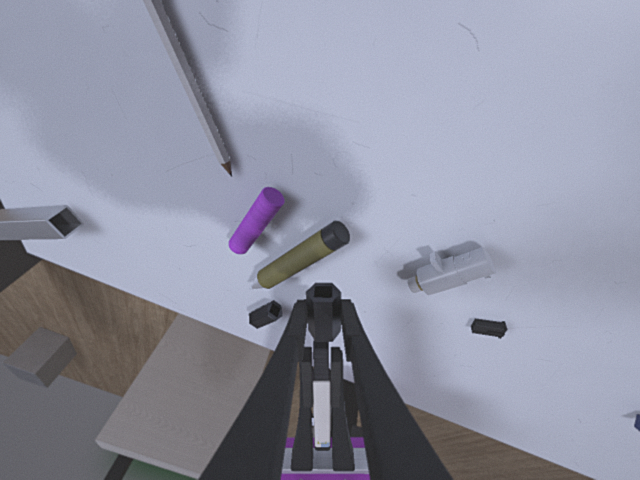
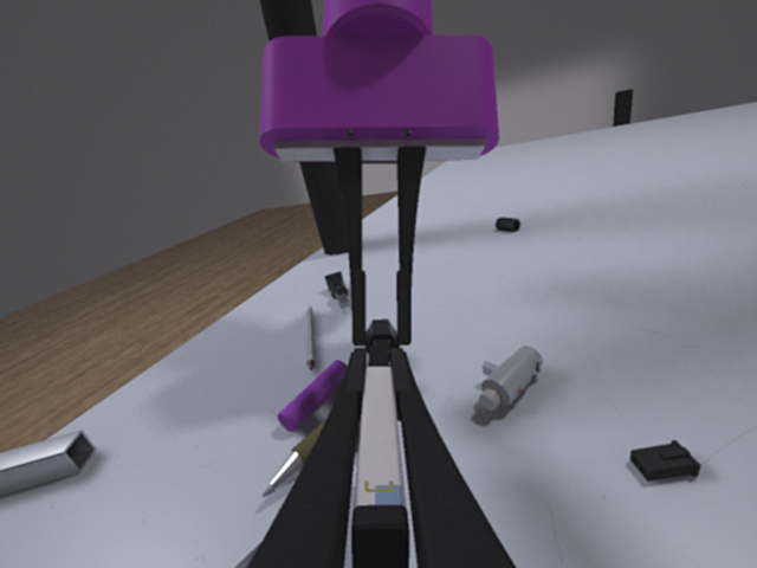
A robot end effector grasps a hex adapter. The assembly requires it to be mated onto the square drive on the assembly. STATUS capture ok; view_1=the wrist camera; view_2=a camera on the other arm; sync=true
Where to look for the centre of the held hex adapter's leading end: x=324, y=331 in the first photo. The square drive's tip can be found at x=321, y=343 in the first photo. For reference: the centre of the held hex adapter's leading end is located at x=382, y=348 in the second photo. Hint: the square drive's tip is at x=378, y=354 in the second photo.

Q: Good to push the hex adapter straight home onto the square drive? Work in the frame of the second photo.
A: Not yet. Roll the hex adapter 2° anticlockwise, as seen from its rear end. Move the hex adapter 2.2 mm to the left. Then slide it straight on.
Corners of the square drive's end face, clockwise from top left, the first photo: x=314, y=338, x=327, y=338, x=327, y=348, x=314, y=348
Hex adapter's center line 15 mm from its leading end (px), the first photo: x=324, y=311
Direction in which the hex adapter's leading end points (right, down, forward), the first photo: [0.03, 0.89, 0.46]
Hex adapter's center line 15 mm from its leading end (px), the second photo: x=381, y=339
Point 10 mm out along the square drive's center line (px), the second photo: x=378, y=347
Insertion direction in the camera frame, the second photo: [0.00, 0.17, -0.99]
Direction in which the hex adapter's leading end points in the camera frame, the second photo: [0.02, 0.17, -0.99]
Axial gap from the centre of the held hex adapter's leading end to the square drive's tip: 9.3 mm
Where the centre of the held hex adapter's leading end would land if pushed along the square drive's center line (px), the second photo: x=382, y=355
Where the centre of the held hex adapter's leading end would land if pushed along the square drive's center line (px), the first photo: x=324, y=342
